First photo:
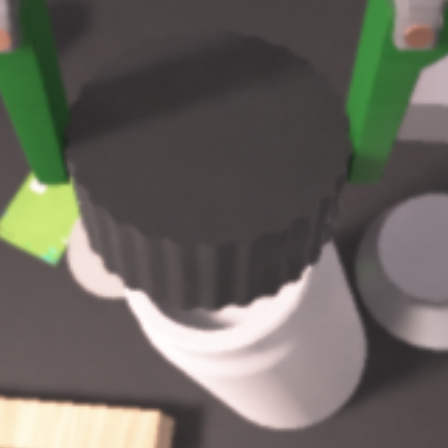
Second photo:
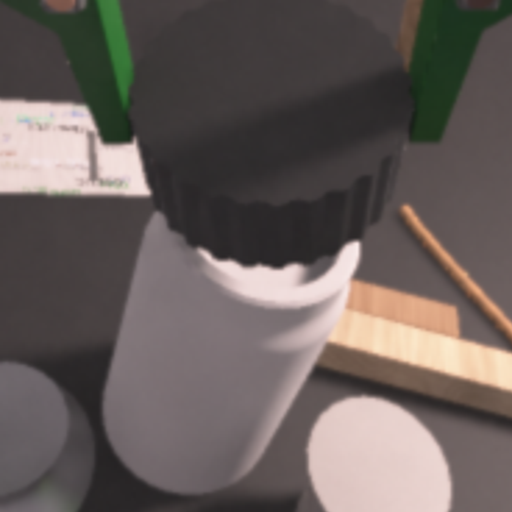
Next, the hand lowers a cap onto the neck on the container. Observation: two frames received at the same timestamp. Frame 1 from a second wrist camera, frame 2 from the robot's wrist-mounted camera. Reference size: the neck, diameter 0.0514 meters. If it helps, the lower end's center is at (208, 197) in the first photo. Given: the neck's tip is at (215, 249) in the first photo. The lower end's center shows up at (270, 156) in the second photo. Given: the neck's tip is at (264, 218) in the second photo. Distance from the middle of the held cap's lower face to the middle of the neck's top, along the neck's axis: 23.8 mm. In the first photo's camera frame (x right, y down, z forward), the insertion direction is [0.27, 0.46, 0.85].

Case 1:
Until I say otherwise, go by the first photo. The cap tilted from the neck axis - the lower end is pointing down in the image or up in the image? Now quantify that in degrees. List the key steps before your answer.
Lower end at (208, 197)
20 mm back along its center line: (208, 140)
If it were straight, that would be at (181, 156)
The difference has a component of 15.1 px up in the image
At about 4.23 px/mm, that's 15.1 / 4.23 = 3.6 mm
Its back end leans asin(3.6 / 20) = 10° that way, so its lower end points down in the image
=> 10 deg down
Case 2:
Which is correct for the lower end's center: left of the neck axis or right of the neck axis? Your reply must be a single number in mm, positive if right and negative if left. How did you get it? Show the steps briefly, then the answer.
Lower end at (208, 197), neck at (215, 249)
Gap along the axis ≈ 23.8 mm
Pushed straight on, it lands at (233, 237)
Its miss has a component of 18.7 px right
Scale that way ≈ 3.84 px/mm
Offset = 18.7 / 3.84 = 4.9 mm
=> 4.9
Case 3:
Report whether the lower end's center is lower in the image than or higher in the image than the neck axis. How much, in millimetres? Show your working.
Lower end at (208, 197), neck at (215, 249)
Gap along the axis ≈ 23.8 mm
Pushed straight on, it lands at (233, 237)
Its miss has a component of 10.1 px up in the image
Scale that way ≈ 3.66 px/mm
Offset = 10.1 / 3.66 = 2.8 mm
=> 2.8 mm higher
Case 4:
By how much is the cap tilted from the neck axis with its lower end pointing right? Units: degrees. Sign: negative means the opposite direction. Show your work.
Lower end at (208, 197)
20 mm back along its center line: (208, 140)
If it were straight, that would be at (181, 156)
The difference has a component of 24.9 px right
At about 4.71 px/mm, that's 24.9 / 4.71 = 5.3 mm
Its back end leans asin(5.3 / 20) = 15° that way, so its lower end points left
=> -15
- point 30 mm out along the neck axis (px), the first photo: (179, 199)
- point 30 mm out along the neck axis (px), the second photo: (298, 133)
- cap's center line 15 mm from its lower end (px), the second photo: (270, 114)
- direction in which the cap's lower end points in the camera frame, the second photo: [0.00, 0.62, 0.78]
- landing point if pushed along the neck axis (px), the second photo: (245, 223)
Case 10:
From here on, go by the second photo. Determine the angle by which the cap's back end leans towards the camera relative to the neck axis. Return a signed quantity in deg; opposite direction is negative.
14
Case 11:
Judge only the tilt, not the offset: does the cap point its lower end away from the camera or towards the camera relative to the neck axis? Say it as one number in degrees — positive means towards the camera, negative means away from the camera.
-14
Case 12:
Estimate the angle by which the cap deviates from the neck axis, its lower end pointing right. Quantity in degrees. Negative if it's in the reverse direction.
12
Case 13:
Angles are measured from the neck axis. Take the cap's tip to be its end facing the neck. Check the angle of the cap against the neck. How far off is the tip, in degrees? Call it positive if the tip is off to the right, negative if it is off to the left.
+12°
